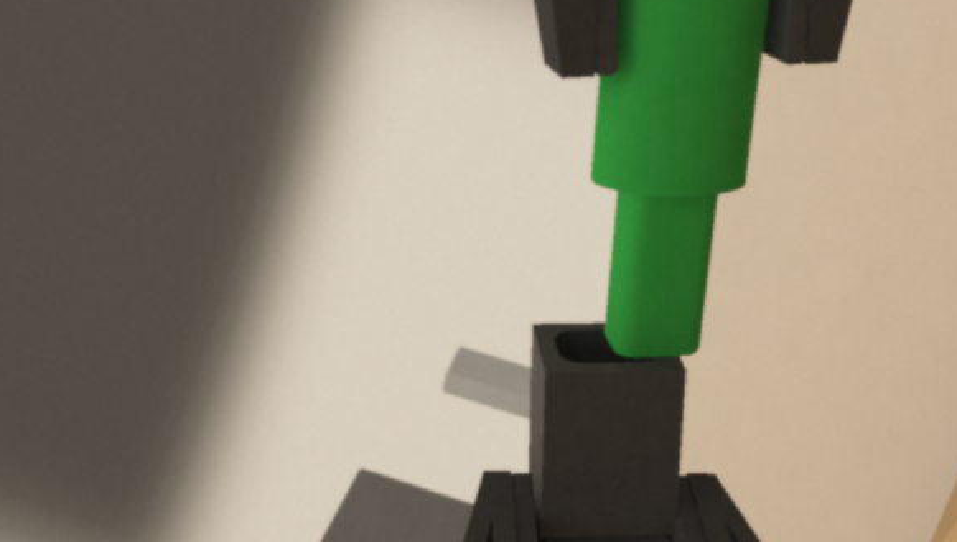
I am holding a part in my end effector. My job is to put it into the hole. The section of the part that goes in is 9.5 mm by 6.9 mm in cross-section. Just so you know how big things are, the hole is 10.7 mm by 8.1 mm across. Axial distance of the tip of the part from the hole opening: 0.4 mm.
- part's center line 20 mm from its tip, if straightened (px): [661, 164]
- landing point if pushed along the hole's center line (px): [650, 346]
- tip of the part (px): [651, 342]

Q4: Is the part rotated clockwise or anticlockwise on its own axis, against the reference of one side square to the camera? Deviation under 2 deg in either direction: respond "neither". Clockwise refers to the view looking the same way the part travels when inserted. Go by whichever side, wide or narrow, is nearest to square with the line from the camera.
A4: anticlockwise
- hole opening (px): [606, 345]

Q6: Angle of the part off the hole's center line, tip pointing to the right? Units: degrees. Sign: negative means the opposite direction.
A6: -3
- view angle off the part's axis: 64 deg
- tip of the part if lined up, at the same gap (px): [606, 342]

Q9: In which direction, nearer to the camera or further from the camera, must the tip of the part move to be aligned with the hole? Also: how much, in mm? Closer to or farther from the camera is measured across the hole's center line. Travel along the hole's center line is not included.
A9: nearer, 0.8 mm

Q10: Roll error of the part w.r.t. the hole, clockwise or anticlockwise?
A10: anticlockwise

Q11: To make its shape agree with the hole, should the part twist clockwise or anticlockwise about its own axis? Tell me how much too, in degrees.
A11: clockwise, 7 deg

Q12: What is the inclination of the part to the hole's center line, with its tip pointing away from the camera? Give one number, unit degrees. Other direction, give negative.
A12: 1

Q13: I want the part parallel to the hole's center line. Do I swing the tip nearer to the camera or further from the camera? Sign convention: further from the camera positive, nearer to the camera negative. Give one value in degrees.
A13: -1
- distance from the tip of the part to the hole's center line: 4.8 mm
